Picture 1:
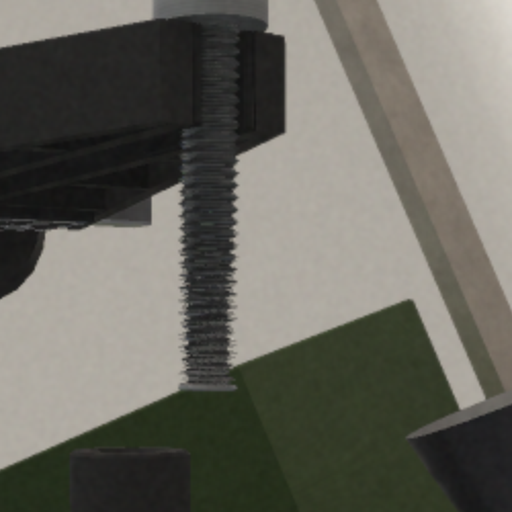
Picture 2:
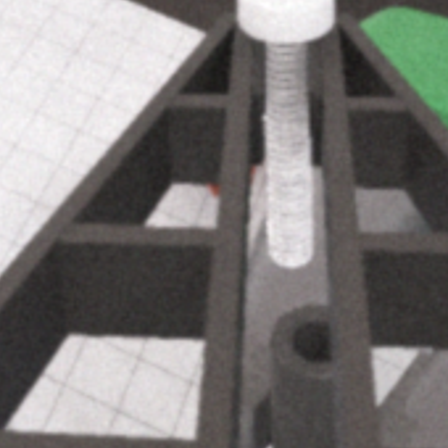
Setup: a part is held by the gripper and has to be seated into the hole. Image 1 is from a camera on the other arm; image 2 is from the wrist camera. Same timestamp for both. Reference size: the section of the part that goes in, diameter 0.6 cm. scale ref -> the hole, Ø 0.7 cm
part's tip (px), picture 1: x=207, y=390
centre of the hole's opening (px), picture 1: x=129, y=450
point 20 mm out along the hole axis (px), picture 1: x=128, y=255
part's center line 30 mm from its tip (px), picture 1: x=209, y=86
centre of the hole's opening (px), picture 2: x=318, y=337
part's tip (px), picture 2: x=290, y=252
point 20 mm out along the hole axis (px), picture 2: x=320, y=212
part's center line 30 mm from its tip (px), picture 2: x=287, y=60
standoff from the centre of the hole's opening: 0.6 cm
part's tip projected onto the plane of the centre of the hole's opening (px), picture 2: x=290, y=288
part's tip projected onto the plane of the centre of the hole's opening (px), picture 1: x=207, y=452
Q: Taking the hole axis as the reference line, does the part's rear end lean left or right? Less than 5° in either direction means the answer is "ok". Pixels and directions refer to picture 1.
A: ok
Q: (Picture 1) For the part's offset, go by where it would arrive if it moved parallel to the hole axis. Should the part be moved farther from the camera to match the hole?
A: Yes
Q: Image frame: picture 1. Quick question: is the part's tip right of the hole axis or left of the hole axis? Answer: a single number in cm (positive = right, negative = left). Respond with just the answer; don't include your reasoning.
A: 0.8
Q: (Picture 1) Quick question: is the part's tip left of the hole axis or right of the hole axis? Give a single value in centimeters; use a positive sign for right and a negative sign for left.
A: 0.8
